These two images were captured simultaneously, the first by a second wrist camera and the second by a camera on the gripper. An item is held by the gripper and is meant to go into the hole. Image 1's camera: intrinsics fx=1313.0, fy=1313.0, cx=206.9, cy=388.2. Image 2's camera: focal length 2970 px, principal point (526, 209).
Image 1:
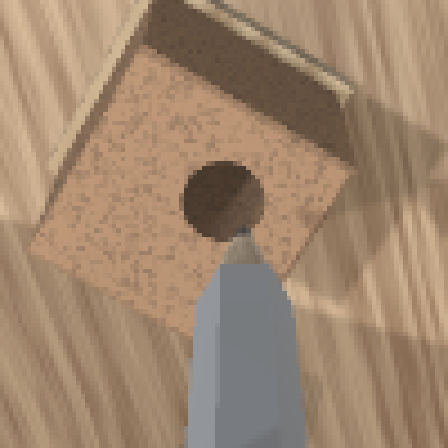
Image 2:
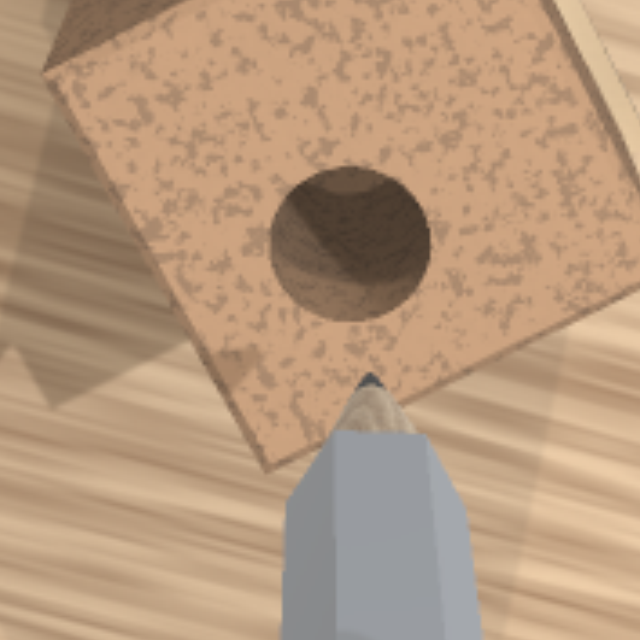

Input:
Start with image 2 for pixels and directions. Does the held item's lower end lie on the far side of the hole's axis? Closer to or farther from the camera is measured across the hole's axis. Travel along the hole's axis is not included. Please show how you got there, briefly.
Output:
Image 2: leading end at (370, 380), hole at (350, 245)
Image 1: leading end at (243, 230), hole at (223, 201)
Let g be the gap along the axis, d the offset away from image 2's camera, and s the offset to the right in image 2
s ≈ 1.0 mm
In image 2 it looks 9.0 mm out along the axis: 0.28 g + 0.96 d - 0.01 s = 9.0
In image 1 it looks 3.4 mm out along the axis: 0.32 g - 0.55 d - 0.77 s = 3.4
Solving: g = 19.4 mm, d = 3.7 mm
=> Yes

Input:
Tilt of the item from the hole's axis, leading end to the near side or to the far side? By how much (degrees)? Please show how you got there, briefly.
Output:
If it were straight, the item would be seen about 19° from end-on
It's seen about 19° from end-on
Its tail end leans 19 - 19 = 0°
=> 0°

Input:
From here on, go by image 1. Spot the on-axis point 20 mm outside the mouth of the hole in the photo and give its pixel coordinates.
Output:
(222, 254)

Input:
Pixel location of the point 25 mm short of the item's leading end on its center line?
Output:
(244, 311)

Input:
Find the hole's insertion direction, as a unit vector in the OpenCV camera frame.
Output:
[0.02, -0.45, 0.89]

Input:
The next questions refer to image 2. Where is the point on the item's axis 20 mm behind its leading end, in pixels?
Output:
(375, 487)

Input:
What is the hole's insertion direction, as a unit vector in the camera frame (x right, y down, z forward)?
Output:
[-0.07, -0.26, 0.96]

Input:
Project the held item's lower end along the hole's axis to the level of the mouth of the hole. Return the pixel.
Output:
(366, 294)

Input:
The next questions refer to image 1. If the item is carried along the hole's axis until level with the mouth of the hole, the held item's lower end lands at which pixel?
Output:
(242, 181)
